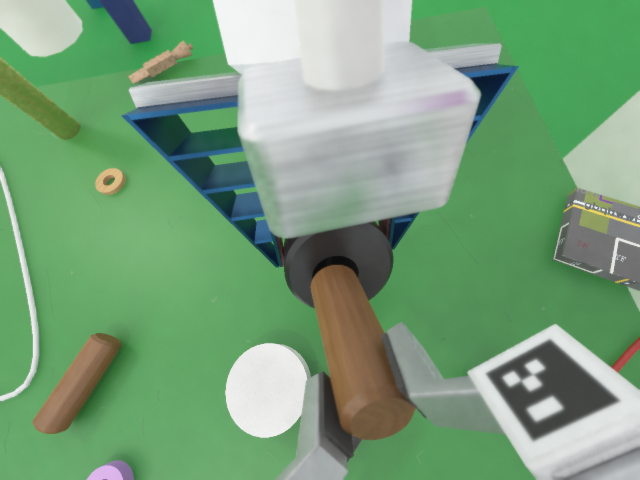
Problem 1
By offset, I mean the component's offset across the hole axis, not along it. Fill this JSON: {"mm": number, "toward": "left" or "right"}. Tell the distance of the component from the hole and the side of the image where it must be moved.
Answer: {"mm": 1.7, "toward": "right"}
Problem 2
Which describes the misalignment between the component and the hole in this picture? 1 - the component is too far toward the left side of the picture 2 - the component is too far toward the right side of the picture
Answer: 1
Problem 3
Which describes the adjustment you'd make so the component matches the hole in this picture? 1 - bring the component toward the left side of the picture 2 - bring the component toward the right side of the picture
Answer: 2
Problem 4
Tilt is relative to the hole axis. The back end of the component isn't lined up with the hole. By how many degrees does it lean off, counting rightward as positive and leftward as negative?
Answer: +3°
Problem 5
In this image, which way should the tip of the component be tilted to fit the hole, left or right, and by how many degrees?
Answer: Right, 3 degrees
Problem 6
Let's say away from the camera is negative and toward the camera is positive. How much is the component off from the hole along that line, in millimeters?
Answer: -0.8 mm
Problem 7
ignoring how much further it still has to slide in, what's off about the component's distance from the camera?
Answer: it's too far
